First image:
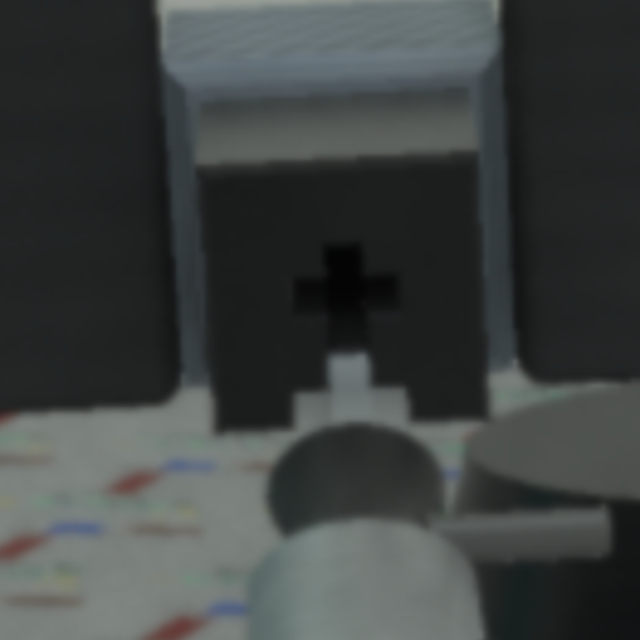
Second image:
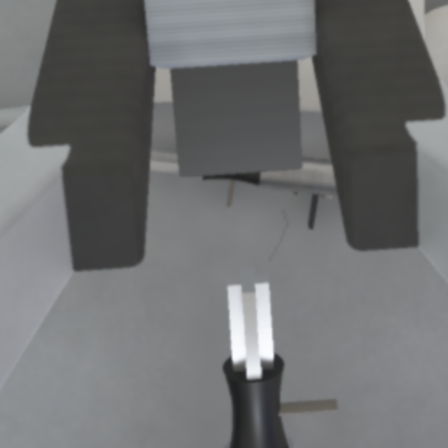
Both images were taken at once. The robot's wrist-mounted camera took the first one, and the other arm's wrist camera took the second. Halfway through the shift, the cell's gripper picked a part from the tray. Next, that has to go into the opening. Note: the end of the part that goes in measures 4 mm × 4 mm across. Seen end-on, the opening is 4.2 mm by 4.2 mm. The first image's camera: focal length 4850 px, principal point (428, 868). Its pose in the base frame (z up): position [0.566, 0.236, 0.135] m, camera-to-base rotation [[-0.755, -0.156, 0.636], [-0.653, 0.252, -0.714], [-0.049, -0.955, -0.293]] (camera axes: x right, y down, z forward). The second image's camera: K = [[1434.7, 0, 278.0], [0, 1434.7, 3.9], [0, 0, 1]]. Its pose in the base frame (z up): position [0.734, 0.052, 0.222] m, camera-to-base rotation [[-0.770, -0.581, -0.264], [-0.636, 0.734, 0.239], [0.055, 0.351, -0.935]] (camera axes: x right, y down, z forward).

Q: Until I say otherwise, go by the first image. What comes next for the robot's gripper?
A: It's lined up and straight, so slide it straight in.
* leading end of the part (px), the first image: (351, 406)
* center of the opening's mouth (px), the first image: (345, 296)
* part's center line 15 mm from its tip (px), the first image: (358, 531)
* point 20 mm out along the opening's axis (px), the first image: (353, 442)
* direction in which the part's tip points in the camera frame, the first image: [-0.03, -0.37, 0.93]
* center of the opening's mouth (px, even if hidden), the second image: (239, 143)
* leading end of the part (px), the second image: (247, 279)
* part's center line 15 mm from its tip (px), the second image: (255, 399)
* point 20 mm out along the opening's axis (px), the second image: (250, 316)
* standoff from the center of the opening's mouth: 15.5 mm
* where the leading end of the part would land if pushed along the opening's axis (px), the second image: (239, 143)
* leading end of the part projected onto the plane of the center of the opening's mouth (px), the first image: (345, 296)
